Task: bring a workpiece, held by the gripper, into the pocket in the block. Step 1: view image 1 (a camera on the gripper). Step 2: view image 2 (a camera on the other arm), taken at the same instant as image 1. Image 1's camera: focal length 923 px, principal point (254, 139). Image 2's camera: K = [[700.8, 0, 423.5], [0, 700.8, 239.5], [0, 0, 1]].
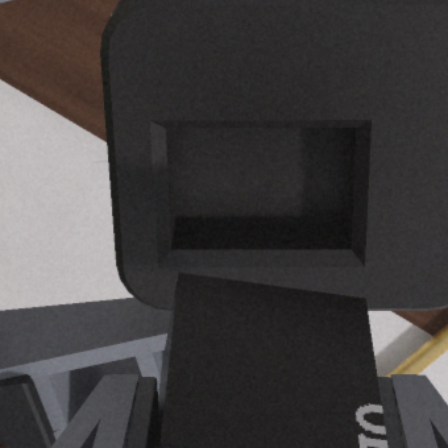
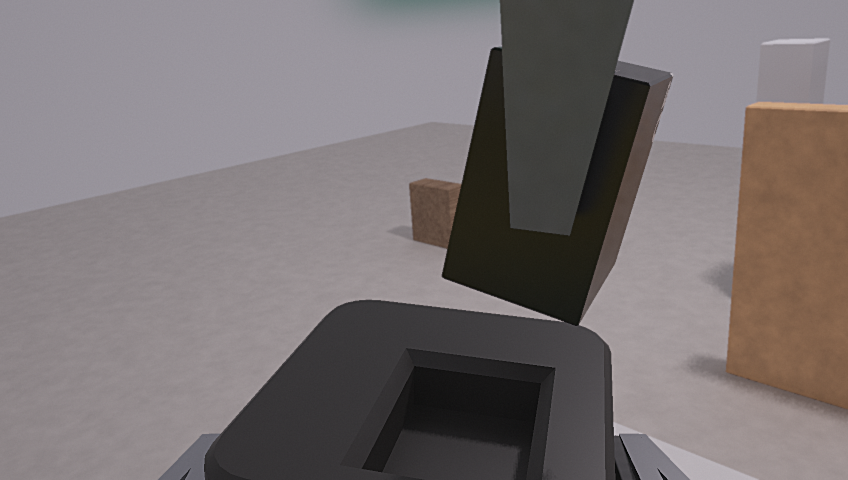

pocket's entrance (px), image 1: (261, 196)
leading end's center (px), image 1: (261, 330)
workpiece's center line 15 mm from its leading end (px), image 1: (261, 433)
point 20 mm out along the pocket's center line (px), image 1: (260, 274)
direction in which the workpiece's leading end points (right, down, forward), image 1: [0.00, -0.54, 0.84]
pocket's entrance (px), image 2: (461, 410)
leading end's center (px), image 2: (535, 271)
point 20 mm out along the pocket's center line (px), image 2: (467, 262)
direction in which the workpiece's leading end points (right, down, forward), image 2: [-0.19, 0.92, 0.35]
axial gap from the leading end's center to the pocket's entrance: 19.7 mm
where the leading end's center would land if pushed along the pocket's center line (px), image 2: (523, 419)
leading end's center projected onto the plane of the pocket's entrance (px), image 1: (261, 248)
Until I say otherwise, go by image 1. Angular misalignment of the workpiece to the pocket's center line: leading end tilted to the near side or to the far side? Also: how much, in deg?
near side, 10 degrees
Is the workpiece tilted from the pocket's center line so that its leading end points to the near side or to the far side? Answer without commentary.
near side
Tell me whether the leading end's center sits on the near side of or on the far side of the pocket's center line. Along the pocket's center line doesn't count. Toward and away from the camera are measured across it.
far side
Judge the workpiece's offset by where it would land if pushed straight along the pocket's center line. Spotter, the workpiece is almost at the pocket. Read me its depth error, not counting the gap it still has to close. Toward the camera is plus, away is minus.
-7.9 mm
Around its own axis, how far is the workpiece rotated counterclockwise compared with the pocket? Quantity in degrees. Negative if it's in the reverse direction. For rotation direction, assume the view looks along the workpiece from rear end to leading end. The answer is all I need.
-11
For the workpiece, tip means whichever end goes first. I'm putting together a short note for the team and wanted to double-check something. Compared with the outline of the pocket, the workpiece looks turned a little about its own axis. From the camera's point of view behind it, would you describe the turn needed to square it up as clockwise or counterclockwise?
Counterclockwise
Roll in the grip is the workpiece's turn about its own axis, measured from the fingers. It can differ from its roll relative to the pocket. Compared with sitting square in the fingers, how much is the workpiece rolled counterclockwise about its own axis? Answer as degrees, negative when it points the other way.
-11
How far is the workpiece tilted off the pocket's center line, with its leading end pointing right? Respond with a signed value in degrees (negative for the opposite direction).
0
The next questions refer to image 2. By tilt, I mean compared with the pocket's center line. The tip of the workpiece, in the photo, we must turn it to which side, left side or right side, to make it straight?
right
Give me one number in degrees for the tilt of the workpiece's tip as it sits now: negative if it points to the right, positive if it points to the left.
+10°
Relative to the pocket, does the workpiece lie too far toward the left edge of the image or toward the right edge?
It lies too far toward the right edge.
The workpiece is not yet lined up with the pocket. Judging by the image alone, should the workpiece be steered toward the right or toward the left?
Toward the left
